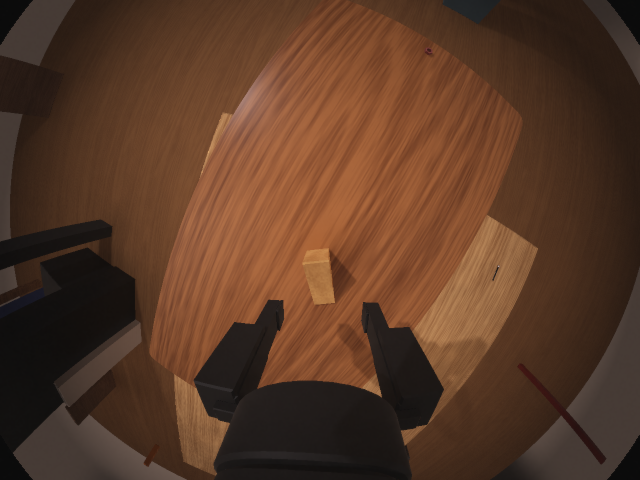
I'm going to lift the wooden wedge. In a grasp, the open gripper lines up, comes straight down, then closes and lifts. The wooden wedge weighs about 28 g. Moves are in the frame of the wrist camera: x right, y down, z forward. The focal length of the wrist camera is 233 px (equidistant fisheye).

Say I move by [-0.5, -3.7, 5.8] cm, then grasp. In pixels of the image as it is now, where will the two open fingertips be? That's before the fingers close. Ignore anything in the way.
[287, 259] and [348, 260]

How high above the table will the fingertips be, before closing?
2.9 cm

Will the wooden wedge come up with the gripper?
Yes

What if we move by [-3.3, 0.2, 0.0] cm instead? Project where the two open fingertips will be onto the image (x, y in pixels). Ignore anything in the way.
[246, 309] and [322, 314]

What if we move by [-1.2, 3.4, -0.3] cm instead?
[271, 347] and [346, 350]
